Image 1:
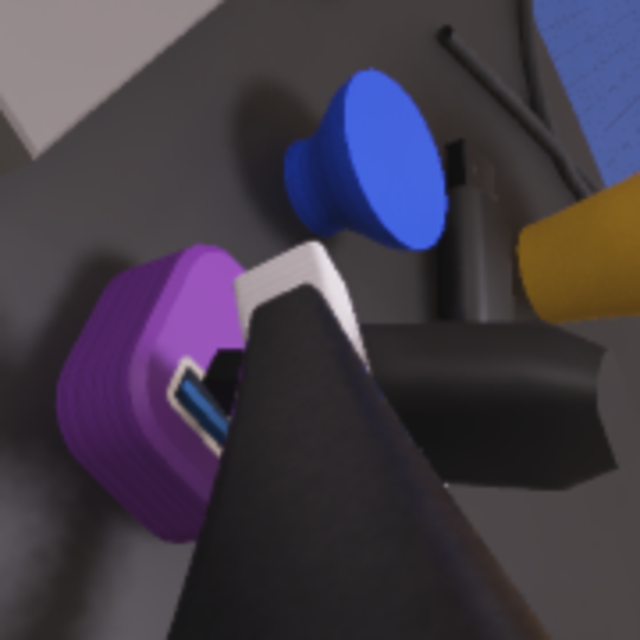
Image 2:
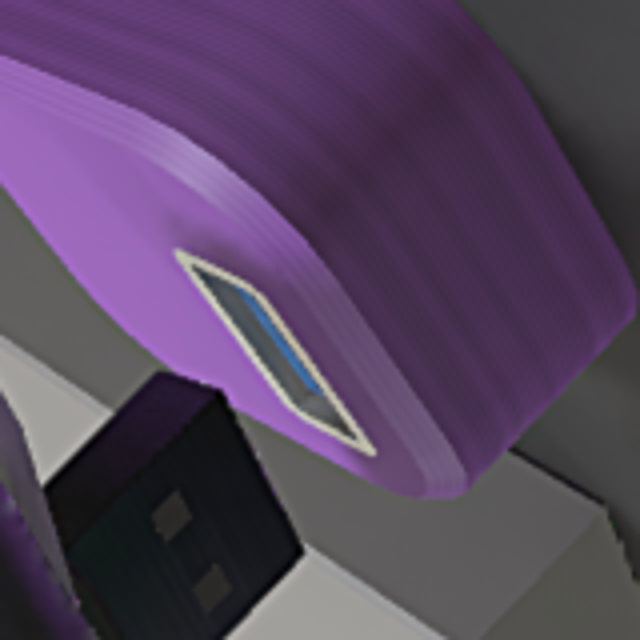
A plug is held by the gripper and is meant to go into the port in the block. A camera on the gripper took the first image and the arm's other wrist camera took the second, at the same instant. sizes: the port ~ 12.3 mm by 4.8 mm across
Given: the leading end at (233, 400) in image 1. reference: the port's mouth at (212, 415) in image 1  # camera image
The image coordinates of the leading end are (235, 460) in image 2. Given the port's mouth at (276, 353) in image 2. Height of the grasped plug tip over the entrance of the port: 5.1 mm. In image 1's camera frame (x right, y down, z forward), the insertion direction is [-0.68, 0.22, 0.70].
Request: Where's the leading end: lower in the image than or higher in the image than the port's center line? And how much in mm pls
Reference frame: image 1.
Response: 1.1 mm higher
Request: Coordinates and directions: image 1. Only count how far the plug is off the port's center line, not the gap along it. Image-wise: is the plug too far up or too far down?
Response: Too far up
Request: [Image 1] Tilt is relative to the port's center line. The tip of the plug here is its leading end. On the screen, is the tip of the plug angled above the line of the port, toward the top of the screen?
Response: Yes
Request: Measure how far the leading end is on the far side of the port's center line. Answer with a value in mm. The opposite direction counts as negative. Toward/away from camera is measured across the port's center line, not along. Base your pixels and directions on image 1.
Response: -2.1
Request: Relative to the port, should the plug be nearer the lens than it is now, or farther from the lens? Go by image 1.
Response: Farther
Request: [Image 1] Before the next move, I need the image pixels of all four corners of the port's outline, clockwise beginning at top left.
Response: (187, 363), (248, 433), (236, 465), (172, 396)
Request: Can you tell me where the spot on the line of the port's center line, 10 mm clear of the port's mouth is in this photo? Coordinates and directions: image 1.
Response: (282, 399)
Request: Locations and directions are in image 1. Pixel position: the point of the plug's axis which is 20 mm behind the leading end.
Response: (395, 404)
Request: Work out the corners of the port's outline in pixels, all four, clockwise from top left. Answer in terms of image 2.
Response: (188, 260), (253, 292), (362, 443), (297, 408)
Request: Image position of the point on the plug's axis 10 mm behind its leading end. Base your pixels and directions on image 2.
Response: (100, 599)
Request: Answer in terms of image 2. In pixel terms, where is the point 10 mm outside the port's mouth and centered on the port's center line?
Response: (135, 501)
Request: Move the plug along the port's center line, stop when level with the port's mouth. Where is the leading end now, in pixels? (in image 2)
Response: (306, 385)
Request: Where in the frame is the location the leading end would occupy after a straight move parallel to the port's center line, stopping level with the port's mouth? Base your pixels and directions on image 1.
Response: (198, 408)
